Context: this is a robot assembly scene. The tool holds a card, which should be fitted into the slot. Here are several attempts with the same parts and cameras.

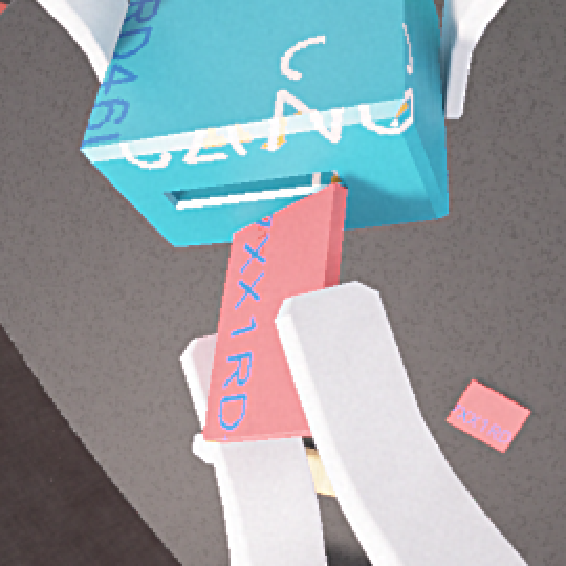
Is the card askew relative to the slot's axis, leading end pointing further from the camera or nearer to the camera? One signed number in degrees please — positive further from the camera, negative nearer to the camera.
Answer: -4

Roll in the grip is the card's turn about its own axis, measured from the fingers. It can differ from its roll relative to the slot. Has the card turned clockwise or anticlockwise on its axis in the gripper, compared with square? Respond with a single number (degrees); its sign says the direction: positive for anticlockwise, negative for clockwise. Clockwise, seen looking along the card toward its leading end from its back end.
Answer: -5

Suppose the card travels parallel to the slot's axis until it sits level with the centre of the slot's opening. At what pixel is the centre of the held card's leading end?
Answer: (287, 204)

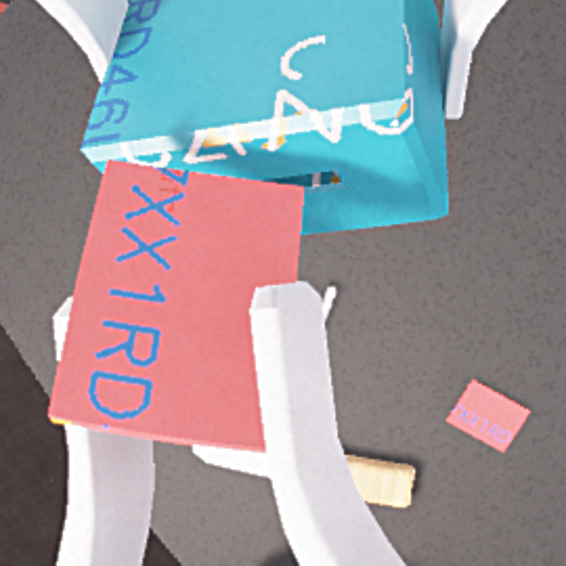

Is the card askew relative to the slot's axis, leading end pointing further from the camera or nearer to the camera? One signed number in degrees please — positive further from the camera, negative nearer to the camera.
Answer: 0

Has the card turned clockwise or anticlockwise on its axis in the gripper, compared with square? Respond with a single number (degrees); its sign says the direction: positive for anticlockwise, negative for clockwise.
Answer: -26

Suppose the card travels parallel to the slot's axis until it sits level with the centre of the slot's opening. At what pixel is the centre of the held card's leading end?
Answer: (212, 137)

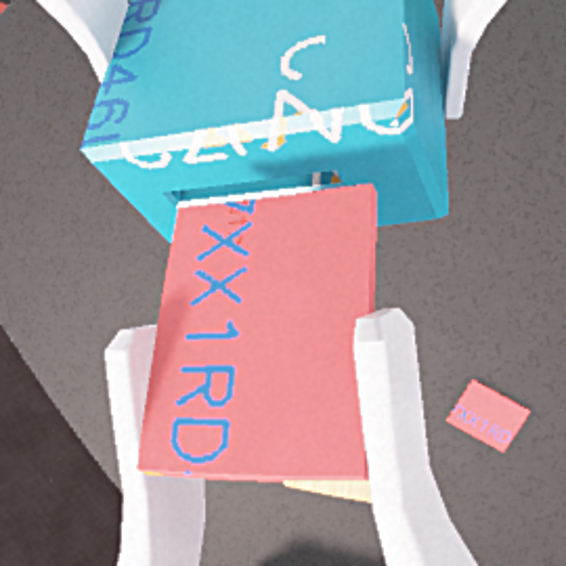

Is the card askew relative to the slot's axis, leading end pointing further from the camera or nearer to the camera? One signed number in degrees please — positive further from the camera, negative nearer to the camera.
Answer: 0

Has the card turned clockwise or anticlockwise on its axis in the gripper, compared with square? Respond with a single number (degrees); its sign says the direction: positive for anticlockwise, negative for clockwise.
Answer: 0

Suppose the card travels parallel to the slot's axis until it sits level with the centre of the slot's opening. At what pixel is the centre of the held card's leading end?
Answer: (281, 134)

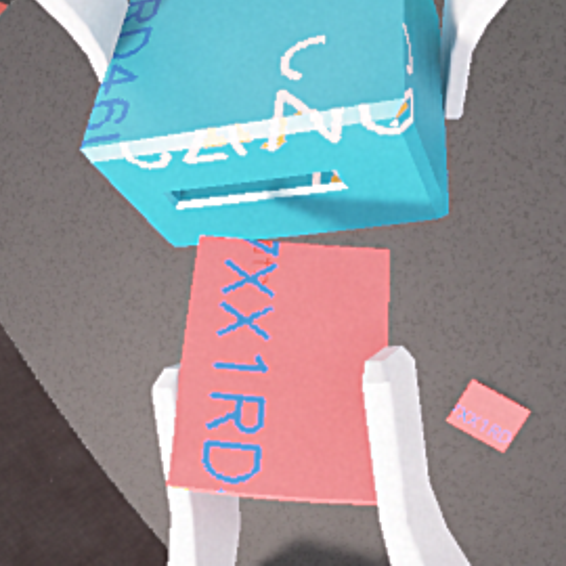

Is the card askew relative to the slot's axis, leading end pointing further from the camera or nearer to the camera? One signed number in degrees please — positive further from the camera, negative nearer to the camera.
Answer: -2

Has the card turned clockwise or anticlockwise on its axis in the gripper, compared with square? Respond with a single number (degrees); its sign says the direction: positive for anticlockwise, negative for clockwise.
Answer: -21

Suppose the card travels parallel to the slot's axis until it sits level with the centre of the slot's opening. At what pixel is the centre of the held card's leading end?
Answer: (299, 183)

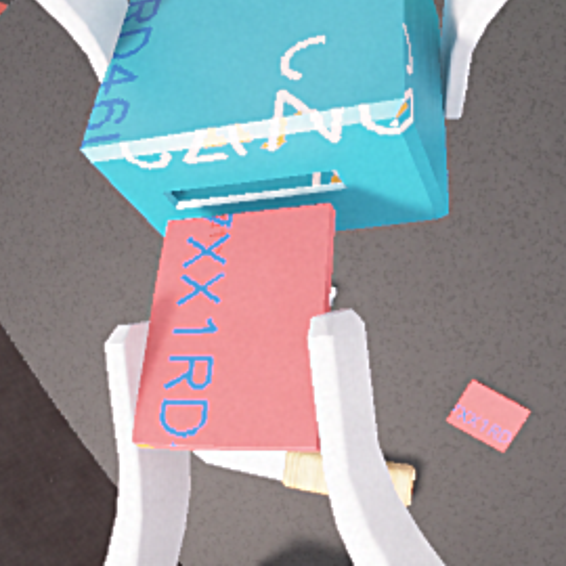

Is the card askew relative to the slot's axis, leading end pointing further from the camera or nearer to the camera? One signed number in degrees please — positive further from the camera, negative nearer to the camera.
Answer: 0

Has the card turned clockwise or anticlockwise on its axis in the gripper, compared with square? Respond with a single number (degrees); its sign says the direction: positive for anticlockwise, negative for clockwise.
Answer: 0

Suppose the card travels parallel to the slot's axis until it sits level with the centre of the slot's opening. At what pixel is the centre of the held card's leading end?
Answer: (251, 191)
